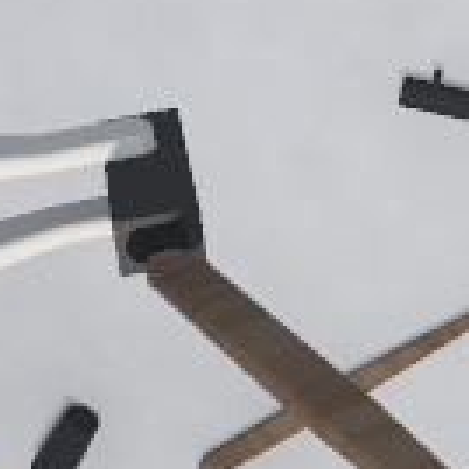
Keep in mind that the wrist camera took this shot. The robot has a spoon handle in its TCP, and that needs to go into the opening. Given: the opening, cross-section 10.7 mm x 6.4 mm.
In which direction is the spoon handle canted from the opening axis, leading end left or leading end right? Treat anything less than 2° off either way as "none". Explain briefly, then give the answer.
Leading end at [163, 260]
50 mm back along its center line: [318, 393]
If it were straight, that would be at [195, 432]
The difference has a component of 129.0 px right
At about 7.74 px/mm, that's 129.0 / 7.74 = 16.7 mm
Its rear end leans asin(16.7 / 50) = 20° that way, so its leading end points left
Final answer: Left

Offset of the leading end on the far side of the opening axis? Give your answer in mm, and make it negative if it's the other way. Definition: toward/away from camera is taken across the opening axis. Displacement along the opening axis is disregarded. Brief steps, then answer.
Leading end at [163, 260], opening at [160, 242]
Gap along the axis ≈ 3.2 mm
Pushed straight in, it lands at [161, 251]
Its miss has a component of 9.0 px farther from the camera
Scale that way ≈ 5.79 px/mm
Offset = 9.0 / 5.79 = 1.6 mm
Final answer: 1.6

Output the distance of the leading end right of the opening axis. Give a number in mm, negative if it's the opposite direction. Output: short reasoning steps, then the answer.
Leading end at [163, 260], opening at [160, 242]
Gap along the axis ≈ 3.2 mm
Pushed straight in, it lands at [161, 251]
Its miss has a component of 0.3 px right
Scale that way ≈ 6.46 px/mm
Offset = 0.3 / 6.46 = 0.0 mm
Final answer: 0.0
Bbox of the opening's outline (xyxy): [125, 221, 194, 263]
